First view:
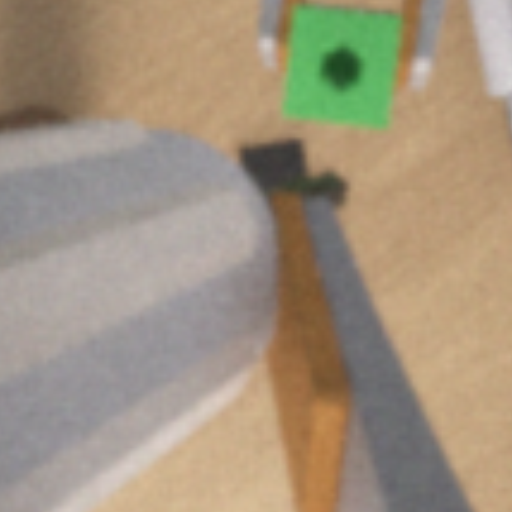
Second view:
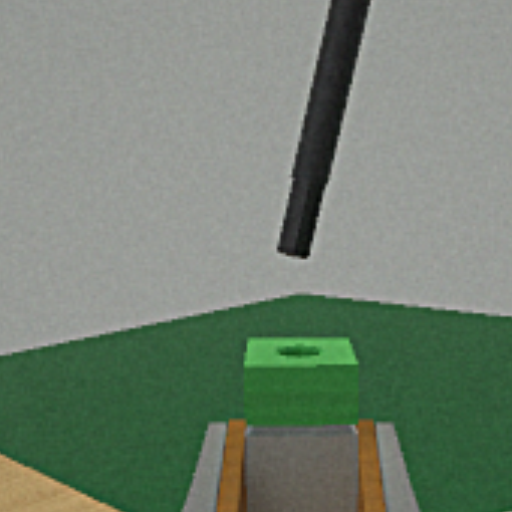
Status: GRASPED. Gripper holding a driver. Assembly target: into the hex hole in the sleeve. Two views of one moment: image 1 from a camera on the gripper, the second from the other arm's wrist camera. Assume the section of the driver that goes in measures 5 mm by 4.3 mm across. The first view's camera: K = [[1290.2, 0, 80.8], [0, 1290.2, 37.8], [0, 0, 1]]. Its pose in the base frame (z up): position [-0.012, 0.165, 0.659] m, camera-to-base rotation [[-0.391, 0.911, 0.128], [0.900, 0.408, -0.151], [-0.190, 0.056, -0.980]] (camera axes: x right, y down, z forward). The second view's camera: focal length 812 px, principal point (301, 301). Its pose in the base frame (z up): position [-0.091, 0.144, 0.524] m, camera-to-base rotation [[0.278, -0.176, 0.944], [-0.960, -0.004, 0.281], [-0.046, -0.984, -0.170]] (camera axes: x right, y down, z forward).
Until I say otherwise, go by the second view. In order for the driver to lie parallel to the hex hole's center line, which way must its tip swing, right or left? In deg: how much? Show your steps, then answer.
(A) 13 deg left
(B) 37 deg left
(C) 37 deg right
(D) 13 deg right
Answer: Tip at (292, 255)
30 mm back along its center line: (344, 26)
If it were straight, that would be at (290, 20)
The difference has a component of 54.7 px right
At about 7.86 px/mm, that's 54.7 / 7.86 = 7.0 mm
Its rear end leans asin(7.0 / 30) = 13° that way, so its tip points left
So: D

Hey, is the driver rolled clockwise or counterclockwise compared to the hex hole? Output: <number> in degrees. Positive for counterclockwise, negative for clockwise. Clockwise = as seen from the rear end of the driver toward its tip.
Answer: -1

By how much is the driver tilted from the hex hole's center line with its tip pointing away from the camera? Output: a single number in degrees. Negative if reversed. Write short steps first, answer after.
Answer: If it were straight, the driver would be seen about 83° from end-on
It's seen about 83° from end-on
Its rear end leans 83 - 83 = 0°
So: 0

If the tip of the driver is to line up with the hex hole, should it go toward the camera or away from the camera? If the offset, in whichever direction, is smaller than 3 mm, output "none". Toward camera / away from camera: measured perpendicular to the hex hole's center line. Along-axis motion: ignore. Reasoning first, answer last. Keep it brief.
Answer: Tip at (292, 255), hex hole at (299, 351)
Gap along the axis ≈ 10.0 mm
Pushed straight in, it lands at (293, 328)
Its miss has a component of 22.6 px away from the camera
Scale that way ≈ 1.7 px/mm
Offset = 22.6 / 1.7 = 13.3 mm
So: toward
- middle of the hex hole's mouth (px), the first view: (341, 67)
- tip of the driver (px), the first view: (329, 190)
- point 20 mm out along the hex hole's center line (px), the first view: (335, 81)
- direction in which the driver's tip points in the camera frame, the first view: [0.44, -0.01, 0.90]
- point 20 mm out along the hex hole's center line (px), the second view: (298, 182)
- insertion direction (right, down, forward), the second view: [0.01, 0.99, 0.17]
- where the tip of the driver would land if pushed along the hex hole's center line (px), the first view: (332, 176)

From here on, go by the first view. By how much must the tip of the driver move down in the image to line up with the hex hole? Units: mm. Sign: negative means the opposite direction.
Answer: -13.3

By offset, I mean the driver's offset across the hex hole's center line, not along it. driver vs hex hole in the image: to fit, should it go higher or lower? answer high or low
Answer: high
